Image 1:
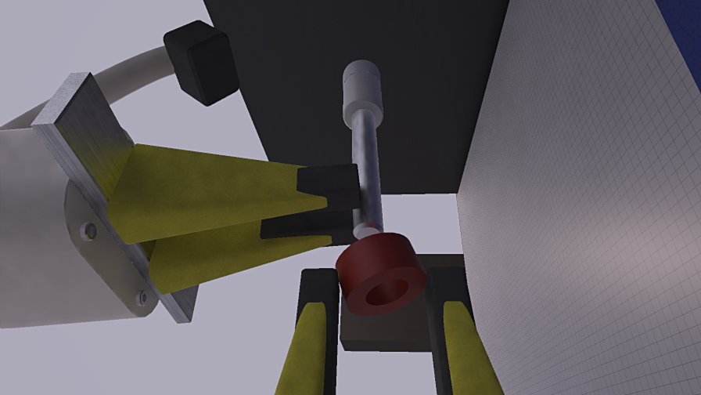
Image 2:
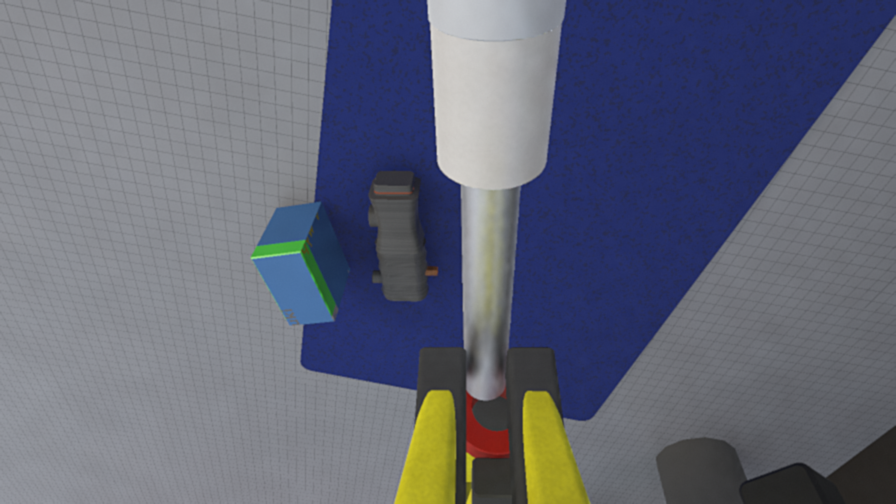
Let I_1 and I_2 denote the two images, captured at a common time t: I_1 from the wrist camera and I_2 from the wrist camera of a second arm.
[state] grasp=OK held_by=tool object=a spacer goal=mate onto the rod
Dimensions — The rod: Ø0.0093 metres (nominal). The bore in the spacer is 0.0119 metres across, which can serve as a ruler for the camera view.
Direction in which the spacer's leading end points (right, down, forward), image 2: [-0.02, -0.52, -0.86]
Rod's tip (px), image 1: [368, 234]
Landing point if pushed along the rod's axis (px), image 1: [371, 228]
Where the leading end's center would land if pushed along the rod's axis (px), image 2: [497, 381]
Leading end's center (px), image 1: [373, 257]
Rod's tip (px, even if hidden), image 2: [484, 385]
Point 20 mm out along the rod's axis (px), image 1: [371, 293]

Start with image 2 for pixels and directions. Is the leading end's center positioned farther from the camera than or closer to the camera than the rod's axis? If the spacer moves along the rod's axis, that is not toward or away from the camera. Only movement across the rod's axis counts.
Farther

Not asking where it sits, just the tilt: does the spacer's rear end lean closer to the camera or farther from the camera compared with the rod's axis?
Farther

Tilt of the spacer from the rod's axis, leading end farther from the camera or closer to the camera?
Closer

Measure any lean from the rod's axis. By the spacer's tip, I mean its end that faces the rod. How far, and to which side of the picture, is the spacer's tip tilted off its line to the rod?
2° to the right
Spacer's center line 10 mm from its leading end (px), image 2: [493, 416]
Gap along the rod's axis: 11 mm

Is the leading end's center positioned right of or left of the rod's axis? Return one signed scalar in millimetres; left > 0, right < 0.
-3
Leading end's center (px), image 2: [496, 405]
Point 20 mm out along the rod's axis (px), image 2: [483, 429]

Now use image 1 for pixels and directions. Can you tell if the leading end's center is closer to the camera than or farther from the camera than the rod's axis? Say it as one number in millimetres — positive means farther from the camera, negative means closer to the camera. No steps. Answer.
-3

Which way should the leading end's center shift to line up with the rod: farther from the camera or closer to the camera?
Farther
